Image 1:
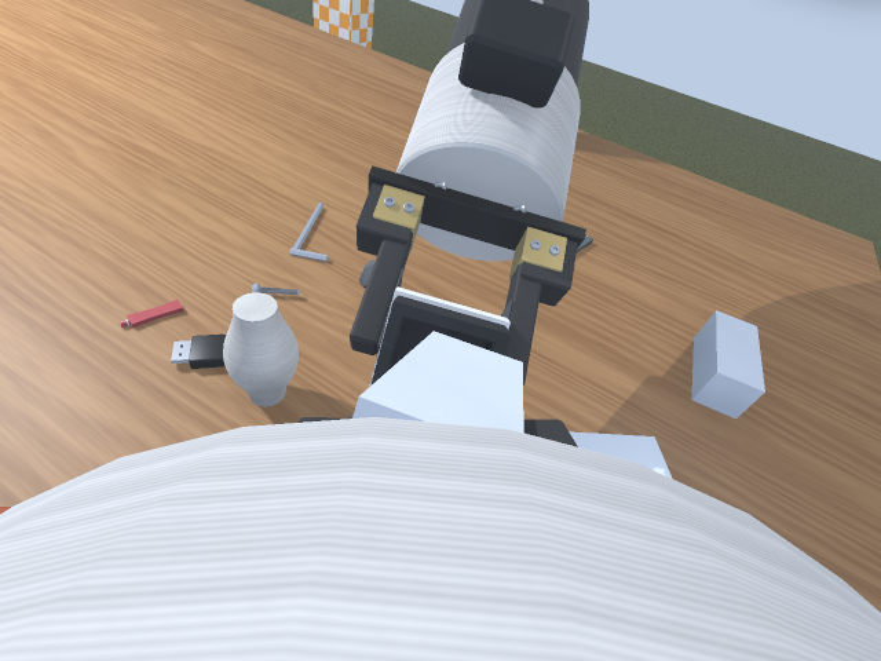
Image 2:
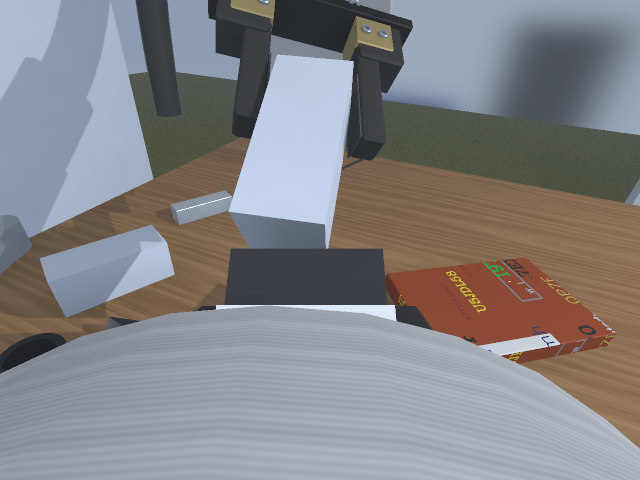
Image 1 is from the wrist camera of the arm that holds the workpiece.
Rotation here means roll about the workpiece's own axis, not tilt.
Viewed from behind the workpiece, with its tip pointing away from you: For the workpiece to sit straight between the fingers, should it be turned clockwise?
No
